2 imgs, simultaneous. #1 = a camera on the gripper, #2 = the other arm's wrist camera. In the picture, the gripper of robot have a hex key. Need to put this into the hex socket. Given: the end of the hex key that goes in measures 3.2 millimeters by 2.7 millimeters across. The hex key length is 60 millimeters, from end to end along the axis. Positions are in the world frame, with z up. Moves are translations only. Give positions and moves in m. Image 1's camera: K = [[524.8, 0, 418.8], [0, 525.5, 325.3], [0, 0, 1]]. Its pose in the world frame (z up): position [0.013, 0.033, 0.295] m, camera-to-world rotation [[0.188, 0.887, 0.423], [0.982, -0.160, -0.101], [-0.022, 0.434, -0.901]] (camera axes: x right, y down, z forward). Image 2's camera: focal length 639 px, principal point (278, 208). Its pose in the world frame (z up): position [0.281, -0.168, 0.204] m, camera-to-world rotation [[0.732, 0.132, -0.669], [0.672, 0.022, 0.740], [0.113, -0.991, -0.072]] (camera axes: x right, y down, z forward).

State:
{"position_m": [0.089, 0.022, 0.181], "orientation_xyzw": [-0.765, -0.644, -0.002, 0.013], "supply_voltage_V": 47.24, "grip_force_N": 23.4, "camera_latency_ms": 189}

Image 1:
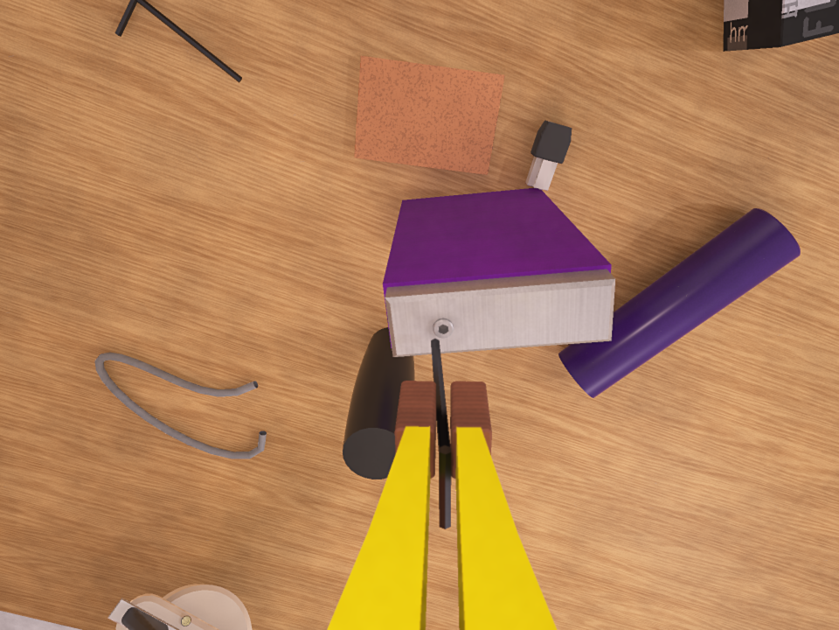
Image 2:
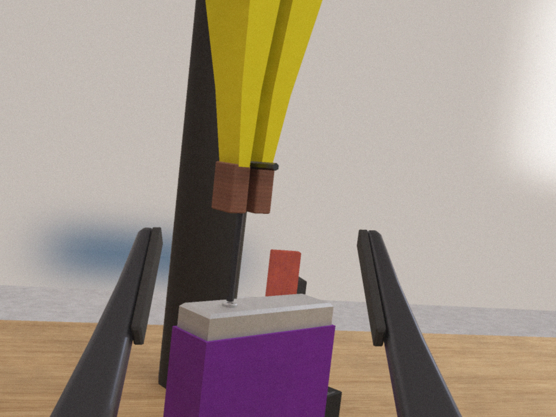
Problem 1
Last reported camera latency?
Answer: 189 ms
